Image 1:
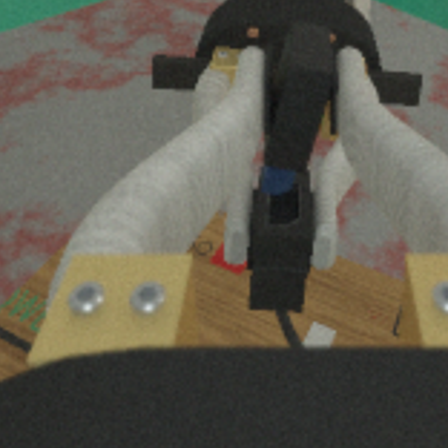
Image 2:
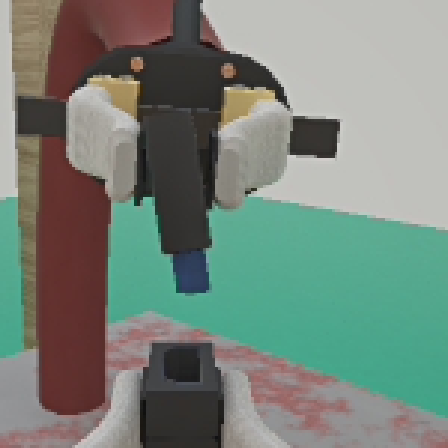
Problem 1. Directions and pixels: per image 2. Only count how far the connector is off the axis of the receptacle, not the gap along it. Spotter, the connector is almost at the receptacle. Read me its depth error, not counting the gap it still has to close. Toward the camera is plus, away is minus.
-8.0 mm

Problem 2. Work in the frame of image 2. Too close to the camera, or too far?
Too far.

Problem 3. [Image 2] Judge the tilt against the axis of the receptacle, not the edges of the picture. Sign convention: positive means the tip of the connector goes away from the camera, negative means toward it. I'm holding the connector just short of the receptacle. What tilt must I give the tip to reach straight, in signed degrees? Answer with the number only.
3.6

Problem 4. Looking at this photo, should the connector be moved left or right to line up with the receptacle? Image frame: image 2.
It should be moved left.

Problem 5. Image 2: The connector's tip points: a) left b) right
b

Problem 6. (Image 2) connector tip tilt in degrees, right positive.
8.6
